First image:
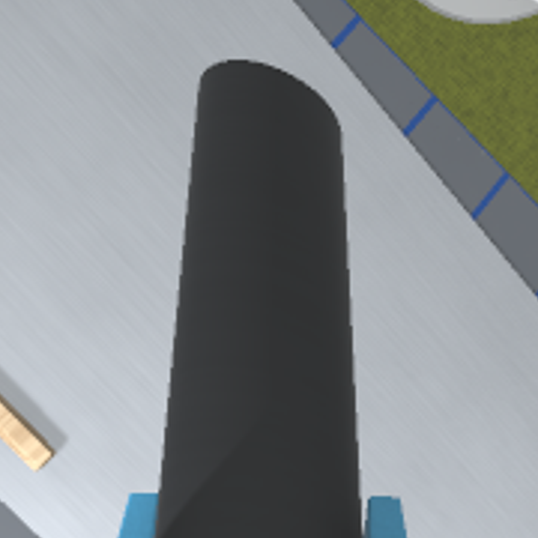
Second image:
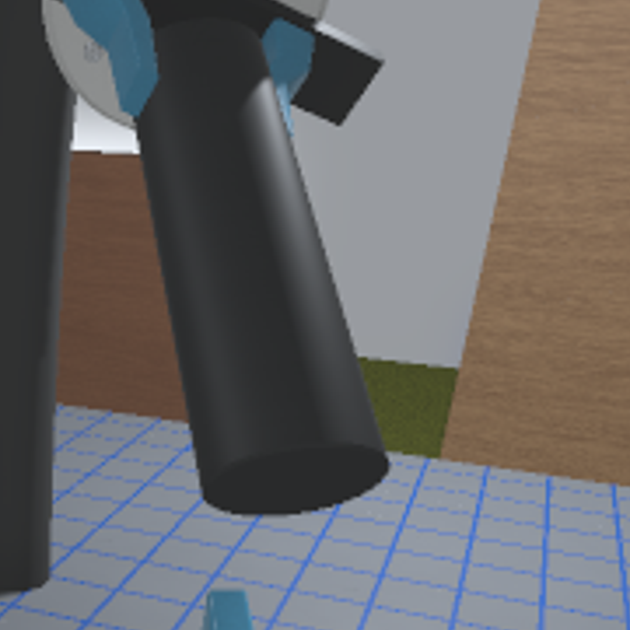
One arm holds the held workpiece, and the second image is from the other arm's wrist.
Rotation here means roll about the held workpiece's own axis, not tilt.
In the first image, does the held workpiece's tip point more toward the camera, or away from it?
away
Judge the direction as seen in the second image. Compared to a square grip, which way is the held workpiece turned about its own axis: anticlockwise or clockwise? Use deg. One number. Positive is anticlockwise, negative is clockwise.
29
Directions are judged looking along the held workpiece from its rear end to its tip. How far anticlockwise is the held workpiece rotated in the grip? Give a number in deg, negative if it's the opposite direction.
-29
